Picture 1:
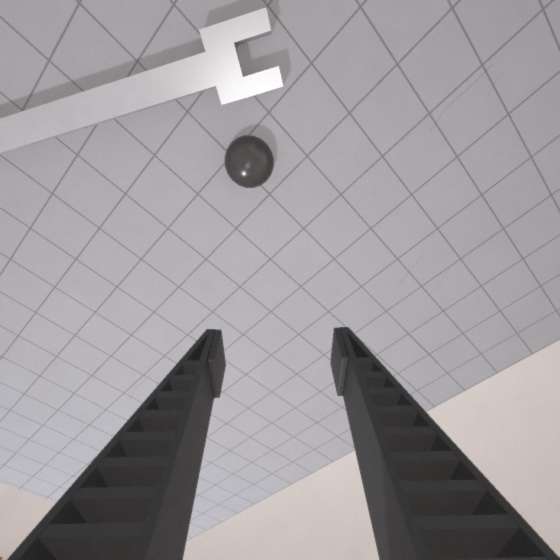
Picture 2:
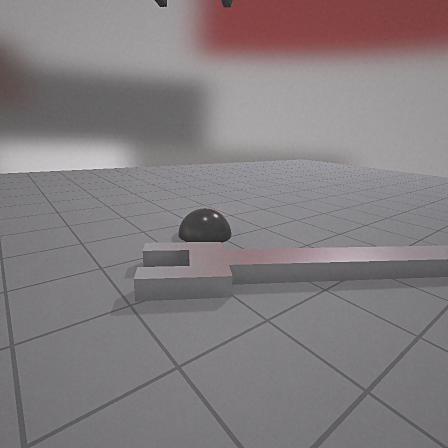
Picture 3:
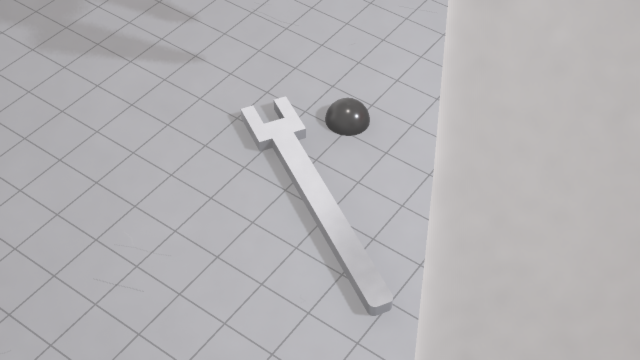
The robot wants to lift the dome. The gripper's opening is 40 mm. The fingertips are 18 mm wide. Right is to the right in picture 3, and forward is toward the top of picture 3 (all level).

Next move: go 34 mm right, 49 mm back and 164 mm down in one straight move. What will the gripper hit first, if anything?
The table
